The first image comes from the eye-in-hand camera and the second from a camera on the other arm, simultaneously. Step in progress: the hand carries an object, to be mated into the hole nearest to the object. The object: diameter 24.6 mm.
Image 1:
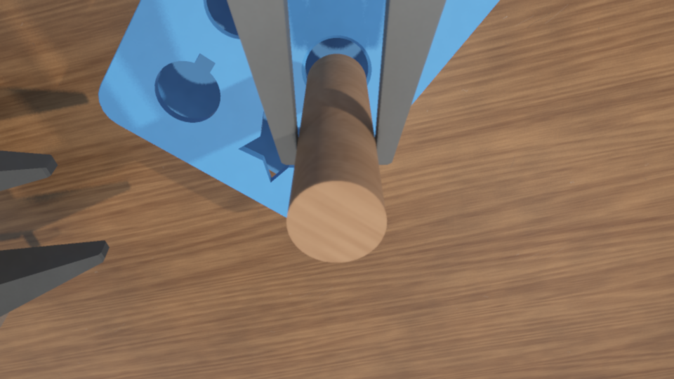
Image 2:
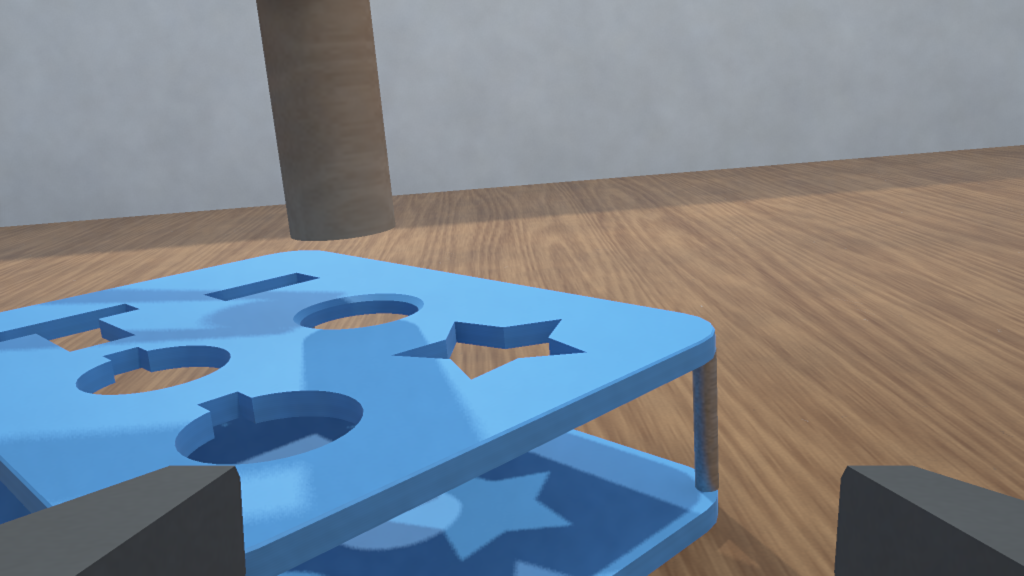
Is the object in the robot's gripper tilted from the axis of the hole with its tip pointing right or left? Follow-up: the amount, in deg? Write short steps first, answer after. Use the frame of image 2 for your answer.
Tip at (343, 230)
30 mm back along its center line: (326, 101)
If it were straight, that would be at (327, 101)
The difference has a component of 0.9 px left
At about 4.46 px/mm, that's 0.9 / 4.46 = 0.2 mm
Its rear end leans asin(0.2 / 30) = 0° that way
Answer: 0°

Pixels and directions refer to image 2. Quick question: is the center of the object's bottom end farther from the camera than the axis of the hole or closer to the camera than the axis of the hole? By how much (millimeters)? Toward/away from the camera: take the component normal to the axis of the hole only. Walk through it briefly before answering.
Image 2: tip at (343, 230), hole at (359, 310)
Image 1: tip at (336, 83), hole at (336, 70)
Let g be the gap along the axis, d the offset away from image 2's camera, and s the offset to the right in image 2
s ≈ -1.4 mm
In image 2 it looks 19.1 mm out along the axis: 0.97 g + 0.25 d = 19.1
In image 1 it looks 0.0 mm across the axis (right is positive): 0.92 d + 0.38 s = 0.0
Solving: g = 19.5 mm, d = 0.6 mm
Answer: 0.6 mm farther
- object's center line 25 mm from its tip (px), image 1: (336, 106)
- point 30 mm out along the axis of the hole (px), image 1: (336, 96)
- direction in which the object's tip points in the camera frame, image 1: [0.00, -0.53, 0.85]
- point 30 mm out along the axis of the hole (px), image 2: (344, 186)
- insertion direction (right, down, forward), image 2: [0.07, 0.97, 0.24]
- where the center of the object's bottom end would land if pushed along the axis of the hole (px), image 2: (353, 310)
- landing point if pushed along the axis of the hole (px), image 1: (336, 67)
